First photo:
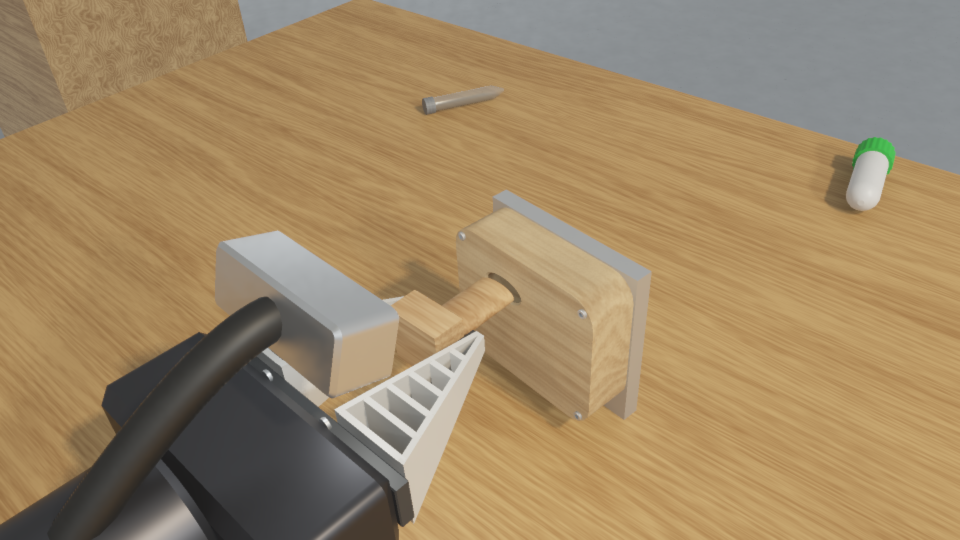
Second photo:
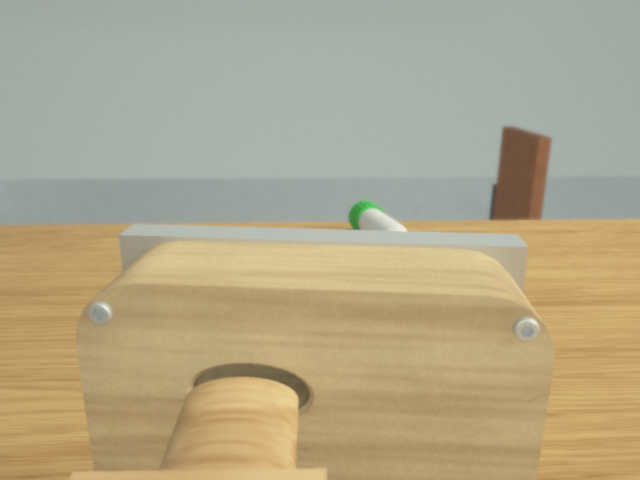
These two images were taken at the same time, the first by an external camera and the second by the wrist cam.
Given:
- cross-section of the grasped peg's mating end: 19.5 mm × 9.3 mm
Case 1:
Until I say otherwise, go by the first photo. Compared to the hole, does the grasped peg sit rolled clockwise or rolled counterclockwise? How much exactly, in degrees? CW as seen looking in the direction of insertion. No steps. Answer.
1° counterclockwise
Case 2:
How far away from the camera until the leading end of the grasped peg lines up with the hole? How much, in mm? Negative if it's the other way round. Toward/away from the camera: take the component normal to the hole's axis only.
0
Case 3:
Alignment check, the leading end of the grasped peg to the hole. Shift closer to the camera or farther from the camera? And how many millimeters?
0 mm
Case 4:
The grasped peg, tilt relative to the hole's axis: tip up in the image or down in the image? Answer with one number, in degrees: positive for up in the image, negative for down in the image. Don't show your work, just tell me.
4
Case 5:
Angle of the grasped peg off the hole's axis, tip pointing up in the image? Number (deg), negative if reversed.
4
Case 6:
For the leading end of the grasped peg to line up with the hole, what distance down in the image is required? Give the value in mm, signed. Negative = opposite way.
1
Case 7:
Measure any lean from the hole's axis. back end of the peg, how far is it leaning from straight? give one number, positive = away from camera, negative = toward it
-3°
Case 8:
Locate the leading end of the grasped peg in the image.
(497, 289)
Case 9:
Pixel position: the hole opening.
(502, 288)
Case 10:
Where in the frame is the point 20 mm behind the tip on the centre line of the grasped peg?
(464, 312)
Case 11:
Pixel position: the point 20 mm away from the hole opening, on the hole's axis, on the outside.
(467, 310)
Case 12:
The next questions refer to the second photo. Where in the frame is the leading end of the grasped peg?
(242, 398)
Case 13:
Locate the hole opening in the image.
(249, 394)
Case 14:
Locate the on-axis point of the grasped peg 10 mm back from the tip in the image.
(234, 435)
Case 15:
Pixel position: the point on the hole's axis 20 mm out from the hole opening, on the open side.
(223, 474)
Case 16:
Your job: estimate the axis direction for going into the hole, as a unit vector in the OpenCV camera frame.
[0.07, -0.31, 0.95]
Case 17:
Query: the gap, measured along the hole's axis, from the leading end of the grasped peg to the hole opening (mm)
2
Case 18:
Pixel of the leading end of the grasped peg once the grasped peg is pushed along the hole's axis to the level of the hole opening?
(244, 391)
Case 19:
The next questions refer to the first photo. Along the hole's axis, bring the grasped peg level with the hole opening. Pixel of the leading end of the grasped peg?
(501, 286)
